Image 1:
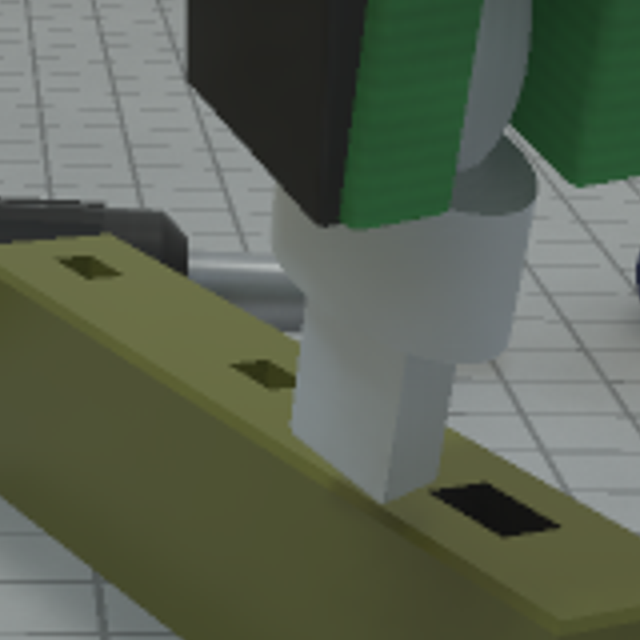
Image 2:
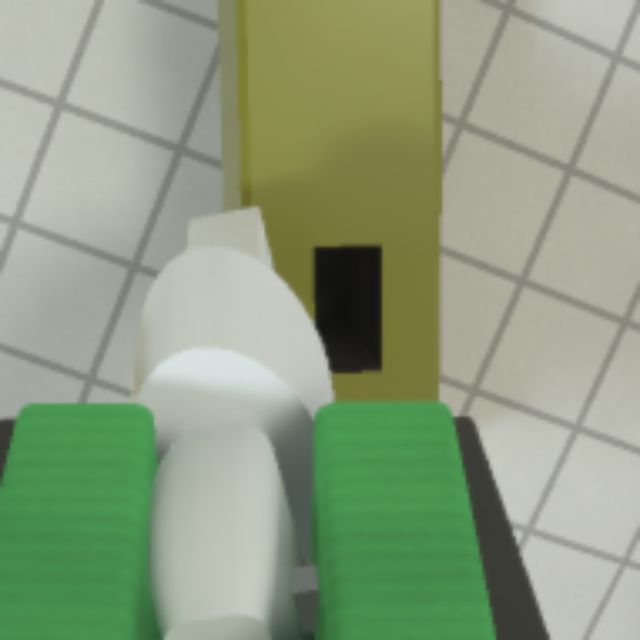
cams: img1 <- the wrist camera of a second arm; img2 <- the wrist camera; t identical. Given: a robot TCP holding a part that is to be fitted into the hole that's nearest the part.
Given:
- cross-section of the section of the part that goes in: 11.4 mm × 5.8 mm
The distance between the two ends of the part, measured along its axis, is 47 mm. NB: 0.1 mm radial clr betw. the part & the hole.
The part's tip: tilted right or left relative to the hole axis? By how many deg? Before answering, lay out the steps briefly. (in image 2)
Tip at [239, 268]
30 mm back along its center line: [235, 495]
If it were straight, that would be at [277, 369]
The difference has a component of 39.3 px left
At about 15.48 px/mm, that's 39.3 / 15.48 = 2.5 mm
Its tail end leans asin(2.5 / 30) = 5° that way, so its tip points right
Final answer: Right, 5°

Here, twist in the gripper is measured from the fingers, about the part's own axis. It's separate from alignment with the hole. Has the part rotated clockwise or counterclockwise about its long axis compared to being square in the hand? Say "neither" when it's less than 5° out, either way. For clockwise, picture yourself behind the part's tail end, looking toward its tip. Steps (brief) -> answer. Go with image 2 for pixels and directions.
Across its tip, its midline runs from [207, 274] to [271, 262]
Square in the fingers, that would run from [206, 268] to [272, 268]
So it's rolled about 12° counterclockwise
Final answer: Counterclockwise

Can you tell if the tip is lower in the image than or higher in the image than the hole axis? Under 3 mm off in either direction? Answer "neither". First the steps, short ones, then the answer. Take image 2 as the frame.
Tip at [239, 268], hole at [347, 310]
Gap along the axis ≈ 4.1 mm
Pushed straight in, it lands at [235, 258]
Its miss has a component of 53.6 px toward the top of the picture
Scale that way ≈ 11.12 px/mm
Offset = 53.6 / 11.12 = 4.8 mm
Final answer: Higher

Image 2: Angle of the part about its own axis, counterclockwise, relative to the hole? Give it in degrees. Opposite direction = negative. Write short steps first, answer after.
Across its tip, its midline runs from [207, 274] to [271, 262]
Matched to the hole, that would run from [206, 268] to [272, 268]
So it's rolled about 12° counterclockwise
Final answer: 12

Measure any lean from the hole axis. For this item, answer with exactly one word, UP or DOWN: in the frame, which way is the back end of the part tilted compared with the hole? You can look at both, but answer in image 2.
DOWN

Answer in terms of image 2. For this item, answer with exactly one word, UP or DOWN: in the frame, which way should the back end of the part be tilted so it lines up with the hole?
UP

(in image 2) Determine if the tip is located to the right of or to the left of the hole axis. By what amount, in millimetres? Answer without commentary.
Left, 9.9 mm

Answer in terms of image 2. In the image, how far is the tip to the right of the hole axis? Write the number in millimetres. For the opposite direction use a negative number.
-9.9
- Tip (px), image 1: [362, 457]
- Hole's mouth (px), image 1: [494, 509]
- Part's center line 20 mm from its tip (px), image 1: [393, 247]
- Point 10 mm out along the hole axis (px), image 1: [502, 392]
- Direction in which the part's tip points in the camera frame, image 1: [-0.16, 0.72, 0.68]
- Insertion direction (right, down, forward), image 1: [-0.07, 0.90, 0.44]
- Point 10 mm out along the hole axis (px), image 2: [367, 339]
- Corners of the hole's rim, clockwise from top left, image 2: [313, 246], [381, 244], [381, 371], [314, 374]
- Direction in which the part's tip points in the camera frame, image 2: [0.01, -0.51, 0.86]
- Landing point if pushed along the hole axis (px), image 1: [359, 505]

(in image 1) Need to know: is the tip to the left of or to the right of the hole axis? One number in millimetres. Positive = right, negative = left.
-11.0

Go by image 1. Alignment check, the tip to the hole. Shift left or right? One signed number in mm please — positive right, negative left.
11.0

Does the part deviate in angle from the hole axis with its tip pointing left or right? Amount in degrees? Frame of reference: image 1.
Left, 5°

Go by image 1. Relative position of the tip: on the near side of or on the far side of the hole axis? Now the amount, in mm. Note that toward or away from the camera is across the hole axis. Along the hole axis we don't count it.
Near side, 1.1 mm

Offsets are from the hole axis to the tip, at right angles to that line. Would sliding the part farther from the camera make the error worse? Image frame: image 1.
No
